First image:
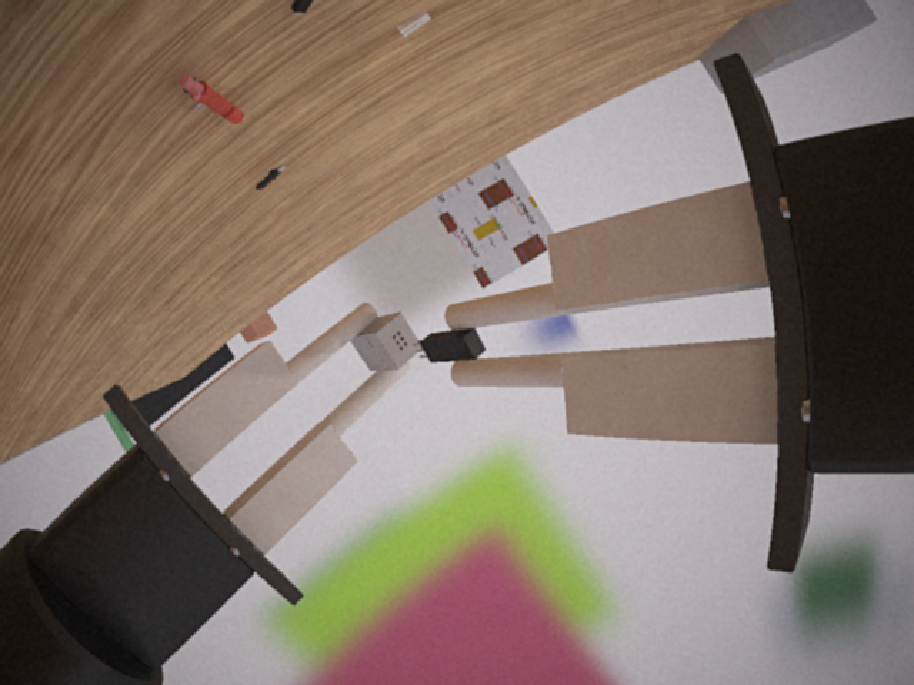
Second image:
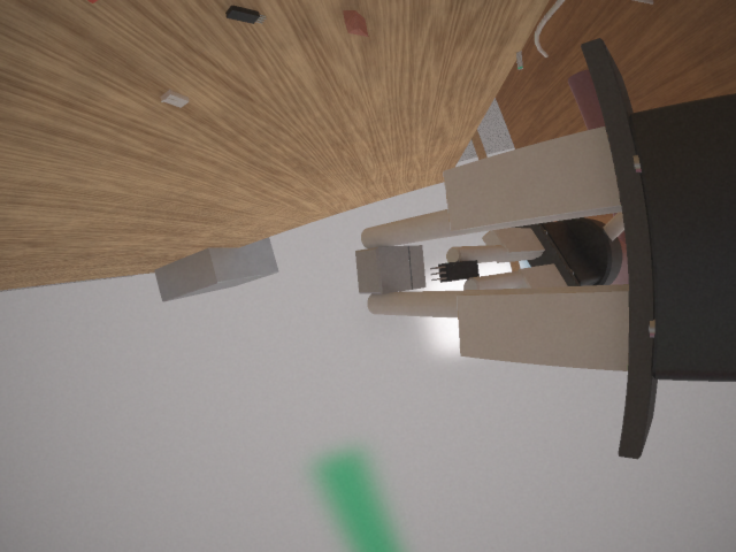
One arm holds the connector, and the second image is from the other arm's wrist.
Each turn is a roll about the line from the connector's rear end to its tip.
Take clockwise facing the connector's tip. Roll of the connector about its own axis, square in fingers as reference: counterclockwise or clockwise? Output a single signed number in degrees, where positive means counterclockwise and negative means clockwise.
-28
